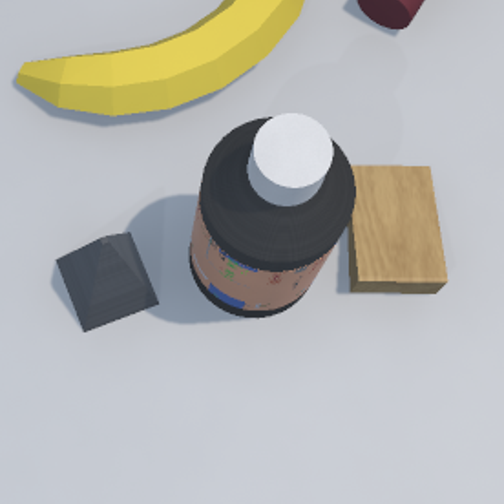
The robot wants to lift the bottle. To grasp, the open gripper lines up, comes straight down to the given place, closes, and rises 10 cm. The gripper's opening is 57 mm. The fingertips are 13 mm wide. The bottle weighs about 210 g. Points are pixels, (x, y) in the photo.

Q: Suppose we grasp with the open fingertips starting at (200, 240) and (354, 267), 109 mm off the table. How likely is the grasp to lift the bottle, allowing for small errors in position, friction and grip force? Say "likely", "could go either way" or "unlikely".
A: unlikely
